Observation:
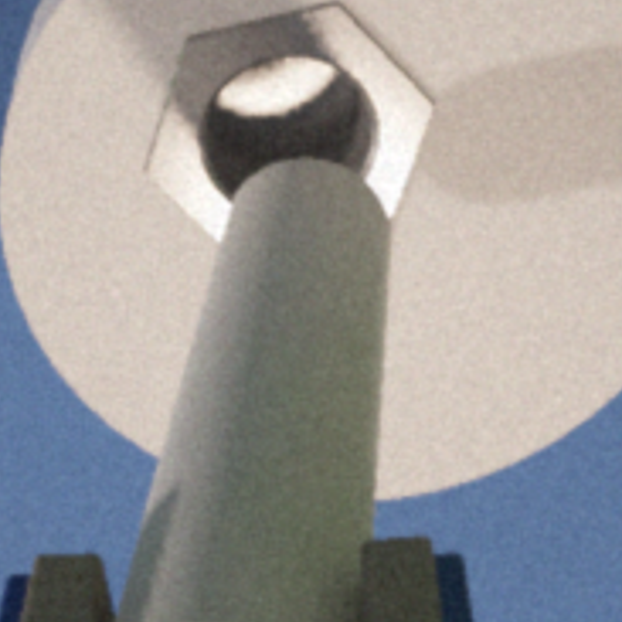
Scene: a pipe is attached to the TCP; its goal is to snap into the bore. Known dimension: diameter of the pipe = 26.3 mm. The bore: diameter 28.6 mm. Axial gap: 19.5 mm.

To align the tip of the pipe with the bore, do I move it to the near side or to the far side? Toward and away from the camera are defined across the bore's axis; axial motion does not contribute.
near side

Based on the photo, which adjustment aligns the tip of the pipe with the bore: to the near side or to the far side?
near side

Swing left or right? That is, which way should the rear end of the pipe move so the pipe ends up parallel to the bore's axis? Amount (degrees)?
right, 11°

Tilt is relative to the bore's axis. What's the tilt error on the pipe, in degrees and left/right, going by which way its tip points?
11° right
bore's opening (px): [290, 140]
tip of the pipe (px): [308, 233]
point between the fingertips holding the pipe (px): [239, 611]
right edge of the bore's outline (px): [372, 119]
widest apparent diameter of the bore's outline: 169 px
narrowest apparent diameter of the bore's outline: 152 px
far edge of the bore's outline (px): [308, 212]
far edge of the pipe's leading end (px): [325, 303]
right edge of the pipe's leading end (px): [390, 220]
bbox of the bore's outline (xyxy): [205, 61, 373, 215]
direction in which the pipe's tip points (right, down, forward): [0.07, -0.47, 0.88]
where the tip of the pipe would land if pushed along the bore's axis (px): [295, 179]
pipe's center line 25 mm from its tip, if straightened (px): [329, 316]
